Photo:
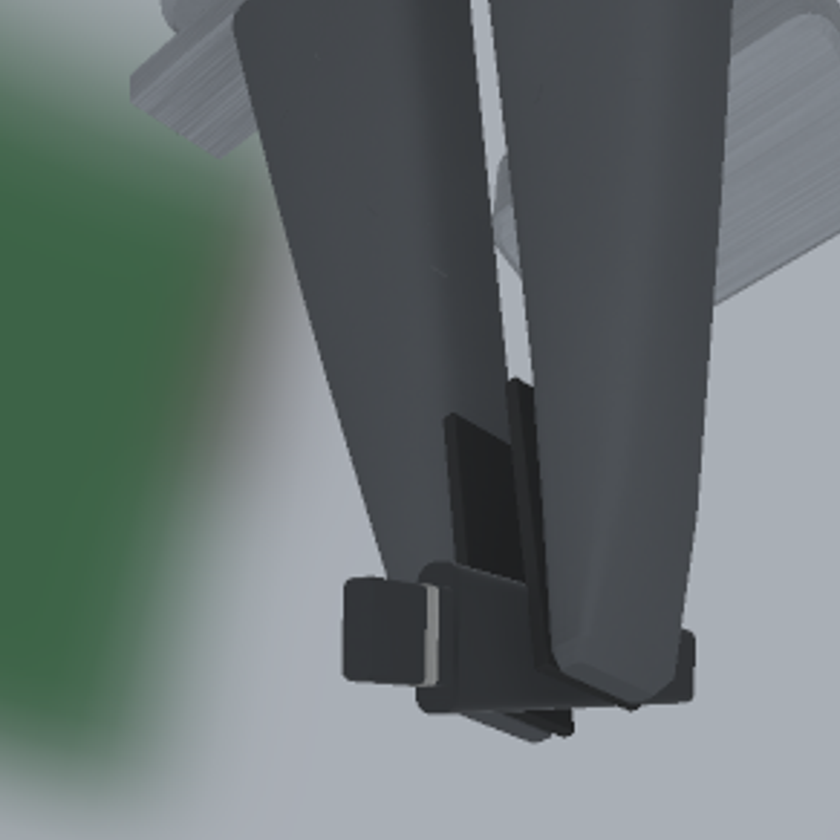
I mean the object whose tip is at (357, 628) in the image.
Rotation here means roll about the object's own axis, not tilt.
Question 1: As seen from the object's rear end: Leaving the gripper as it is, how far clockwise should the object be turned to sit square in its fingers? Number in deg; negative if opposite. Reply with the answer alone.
18

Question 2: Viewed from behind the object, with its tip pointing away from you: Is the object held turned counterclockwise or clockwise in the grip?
counterclockwise

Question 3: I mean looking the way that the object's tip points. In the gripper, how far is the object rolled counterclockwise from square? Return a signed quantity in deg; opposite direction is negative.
18

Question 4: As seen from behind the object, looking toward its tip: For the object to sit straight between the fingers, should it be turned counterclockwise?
no
